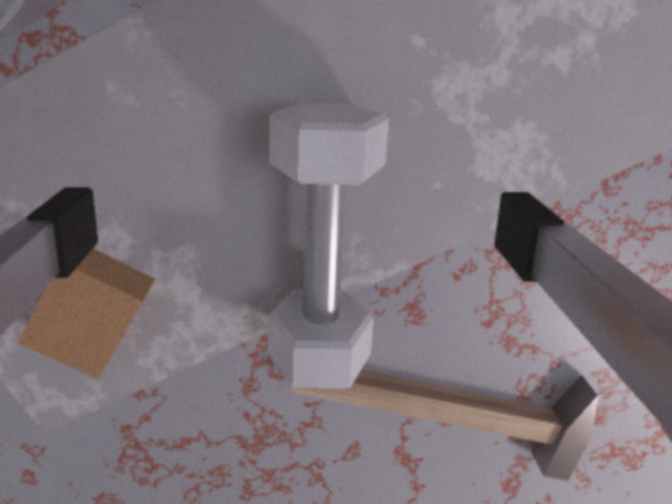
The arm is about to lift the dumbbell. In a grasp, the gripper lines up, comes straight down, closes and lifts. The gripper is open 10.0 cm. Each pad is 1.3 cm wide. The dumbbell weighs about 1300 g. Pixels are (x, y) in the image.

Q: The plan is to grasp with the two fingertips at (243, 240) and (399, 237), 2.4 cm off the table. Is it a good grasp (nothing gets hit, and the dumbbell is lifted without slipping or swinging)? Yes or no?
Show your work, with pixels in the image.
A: Way in: clear.
The fingers overlap it by 1.8 cm from their tips.
Width at the pads: 2.4 cm
Once gripped, the pads press on it head-on.
Weight: about 1300 g
Center of mass: (323, 243), 0.1 cm horizontally from the middle of where it's gripped
The pads can hold that.
Answer: Yes
